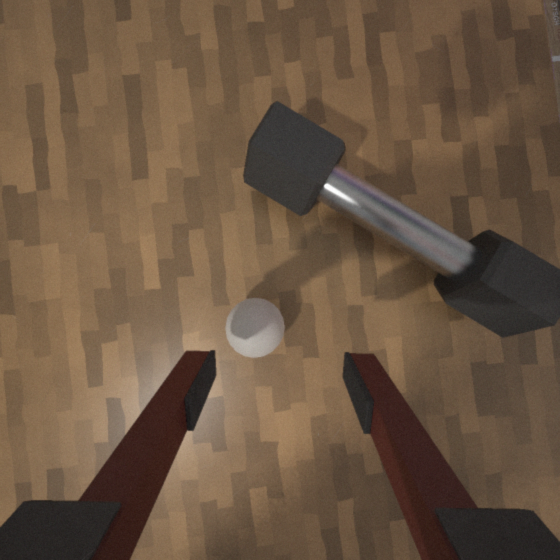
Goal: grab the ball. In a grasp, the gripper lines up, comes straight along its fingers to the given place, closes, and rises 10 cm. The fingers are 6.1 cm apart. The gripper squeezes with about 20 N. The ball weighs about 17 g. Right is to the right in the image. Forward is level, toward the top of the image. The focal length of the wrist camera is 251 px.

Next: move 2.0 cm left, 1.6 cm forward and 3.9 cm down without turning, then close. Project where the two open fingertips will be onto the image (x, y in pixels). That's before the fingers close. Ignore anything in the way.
[201, 318] and [296, 320]

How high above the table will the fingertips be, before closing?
2.1 cm

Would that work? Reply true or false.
true

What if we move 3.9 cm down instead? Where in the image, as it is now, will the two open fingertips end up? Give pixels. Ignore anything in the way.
[232, 343] and [327, 344]
